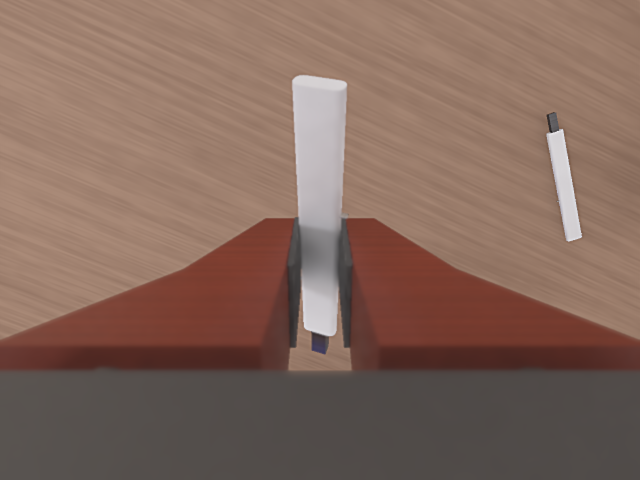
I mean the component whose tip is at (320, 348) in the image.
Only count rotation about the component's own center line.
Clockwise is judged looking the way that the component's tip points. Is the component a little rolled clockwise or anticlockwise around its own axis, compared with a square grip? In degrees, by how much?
Clockwise, 19°
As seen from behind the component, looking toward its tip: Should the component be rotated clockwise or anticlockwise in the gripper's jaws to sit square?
Anticlockwise
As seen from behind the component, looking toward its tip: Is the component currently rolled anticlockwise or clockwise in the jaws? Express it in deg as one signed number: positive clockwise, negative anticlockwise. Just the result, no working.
19
